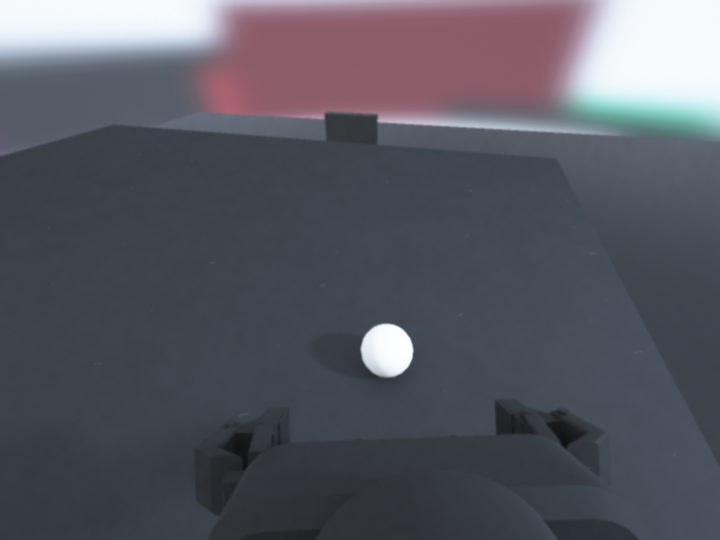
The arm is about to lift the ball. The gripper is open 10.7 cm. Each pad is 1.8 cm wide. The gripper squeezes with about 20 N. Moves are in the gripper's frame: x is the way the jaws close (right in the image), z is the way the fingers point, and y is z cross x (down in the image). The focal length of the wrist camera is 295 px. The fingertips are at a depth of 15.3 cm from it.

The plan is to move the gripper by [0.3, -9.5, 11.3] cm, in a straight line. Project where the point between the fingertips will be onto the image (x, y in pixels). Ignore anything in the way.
[377, 252]

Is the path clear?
Yes

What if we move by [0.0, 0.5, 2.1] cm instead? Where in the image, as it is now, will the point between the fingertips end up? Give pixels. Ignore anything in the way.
[388, 411]

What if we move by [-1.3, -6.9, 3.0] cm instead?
[361, 286]

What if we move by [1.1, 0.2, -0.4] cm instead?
[414, 427]

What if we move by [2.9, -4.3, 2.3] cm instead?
[433, 327]
